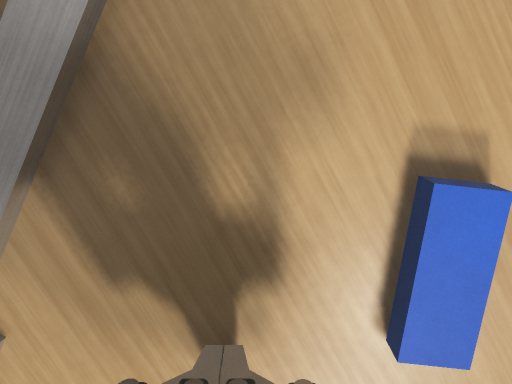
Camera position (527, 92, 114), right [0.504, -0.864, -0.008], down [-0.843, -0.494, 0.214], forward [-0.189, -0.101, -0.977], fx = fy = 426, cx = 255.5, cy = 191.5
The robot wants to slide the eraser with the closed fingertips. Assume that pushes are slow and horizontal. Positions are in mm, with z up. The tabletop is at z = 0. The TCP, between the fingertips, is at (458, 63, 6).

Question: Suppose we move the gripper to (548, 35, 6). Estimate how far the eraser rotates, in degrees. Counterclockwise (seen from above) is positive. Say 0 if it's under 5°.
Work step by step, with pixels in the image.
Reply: The push goes from (224, 365) to (500, 140).
In the image, it goes mostly right.
The center of mass is at (444, 273).
The push's line passes above the center of mass.
Pushing right, above the center of mass, turns it clockwise.
Answer: -31

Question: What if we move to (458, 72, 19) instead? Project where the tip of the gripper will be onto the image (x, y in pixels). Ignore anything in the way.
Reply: (189, 382)

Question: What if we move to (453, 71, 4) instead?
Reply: (193, 362)
